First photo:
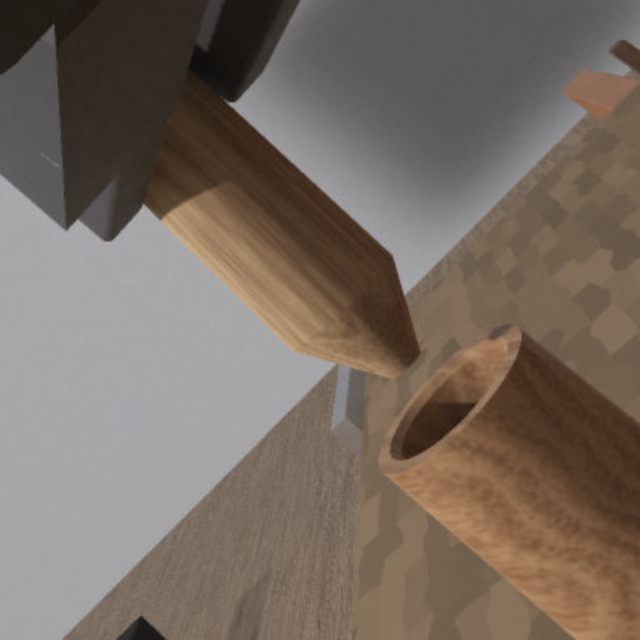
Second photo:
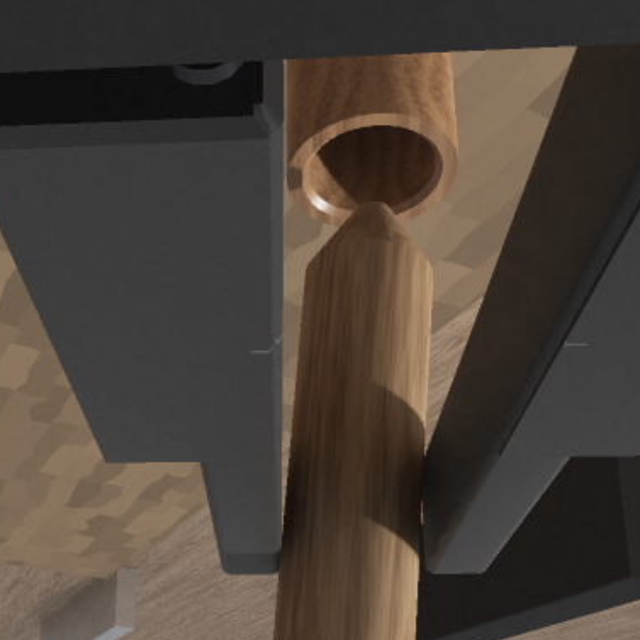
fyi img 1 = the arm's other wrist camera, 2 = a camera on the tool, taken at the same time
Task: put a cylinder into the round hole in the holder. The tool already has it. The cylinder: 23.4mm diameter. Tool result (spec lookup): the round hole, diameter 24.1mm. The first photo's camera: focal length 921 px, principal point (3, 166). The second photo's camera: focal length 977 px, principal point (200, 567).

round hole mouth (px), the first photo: (446, 398)
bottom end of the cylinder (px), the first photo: (405, 365)
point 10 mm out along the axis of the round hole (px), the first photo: (396, 356)
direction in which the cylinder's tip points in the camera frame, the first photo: [0.67, 0.69, -0.26]
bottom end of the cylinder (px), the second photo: (372, 211)
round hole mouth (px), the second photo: (371, 176)
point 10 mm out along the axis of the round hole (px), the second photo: (373, 220)
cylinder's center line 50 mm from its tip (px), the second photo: (355, 457)
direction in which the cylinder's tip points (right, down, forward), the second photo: [0.11, -0.96, 0.26]
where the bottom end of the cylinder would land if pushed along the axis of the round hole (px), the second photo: (371, 176)
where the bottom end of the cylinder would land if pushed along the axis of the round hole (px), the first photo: (445, 398)

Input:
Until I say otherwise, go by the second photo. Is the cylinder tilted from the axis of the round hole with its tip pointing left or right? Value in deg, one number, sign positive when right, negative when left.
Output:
5

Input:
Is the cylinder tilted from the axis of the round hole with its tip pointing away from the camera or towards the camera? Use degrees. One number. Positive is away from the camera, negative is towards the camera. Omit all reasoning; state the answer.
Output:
-1

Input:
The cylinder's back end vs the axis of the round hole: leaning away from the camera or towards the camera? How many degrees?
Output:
away, 1°
